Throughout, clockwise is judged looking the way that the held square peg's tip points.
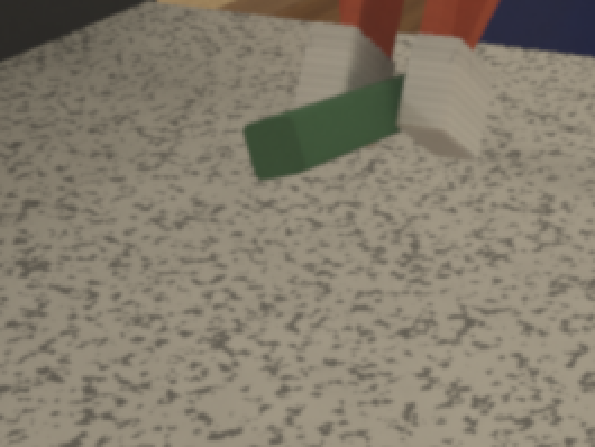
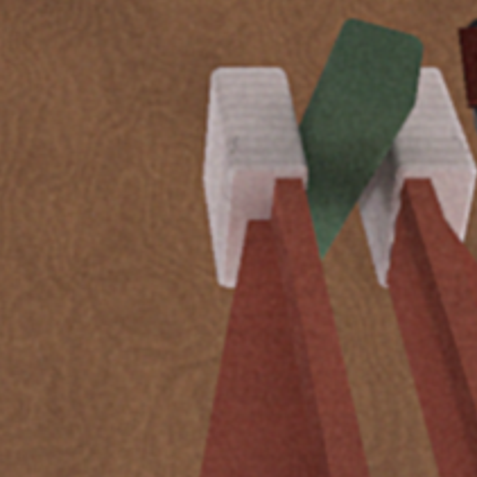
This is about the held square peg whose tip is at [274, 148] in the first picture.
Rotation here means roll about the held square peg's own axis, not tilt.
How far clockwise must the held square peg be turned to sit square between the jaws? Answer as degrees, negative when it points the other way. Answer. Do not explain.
-17
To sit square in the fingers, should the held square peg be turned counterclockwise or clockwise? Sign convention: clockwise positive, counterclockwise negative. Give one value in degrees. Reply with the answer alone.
-17
